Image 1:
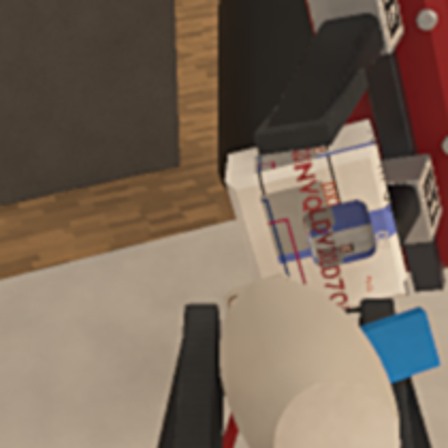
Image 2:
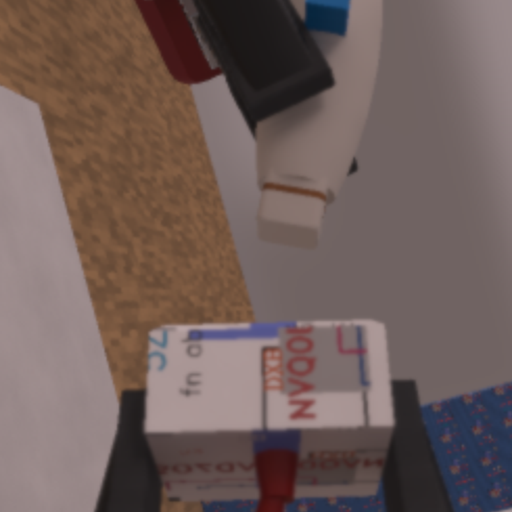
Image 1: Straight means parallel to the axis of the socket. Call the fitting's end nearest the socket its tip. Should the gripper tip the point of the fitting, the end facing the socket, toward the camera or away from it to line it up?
Toward the camera
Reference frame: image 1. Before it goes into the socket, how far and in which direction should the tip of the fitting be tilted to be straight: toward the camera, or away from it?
15° toward the camera
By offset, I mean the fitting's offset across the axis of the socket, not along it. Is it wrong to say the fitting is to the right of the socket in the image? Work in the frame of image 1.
Yes
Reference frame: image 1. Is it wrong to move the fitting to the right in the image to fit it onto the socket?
No
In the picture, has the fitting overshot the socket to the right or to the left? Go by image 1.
It has overshot to the left.
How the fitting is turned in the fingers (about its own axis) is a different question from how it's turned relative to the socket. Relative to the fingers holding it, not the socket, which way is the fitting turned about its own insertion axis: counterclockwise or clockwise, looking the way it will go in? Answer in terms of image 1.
Counterclockwise
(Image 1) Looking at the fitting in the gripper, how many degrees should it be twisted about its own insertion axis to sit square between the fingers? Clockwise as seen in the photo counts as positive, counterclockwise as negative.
15°
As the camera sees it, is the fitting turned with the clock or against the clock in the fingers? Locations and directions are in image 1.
against
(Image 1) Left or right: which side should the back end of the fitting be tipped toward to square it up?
Left
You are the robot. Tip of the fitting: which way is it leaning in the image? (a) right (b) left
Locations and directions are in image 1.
b
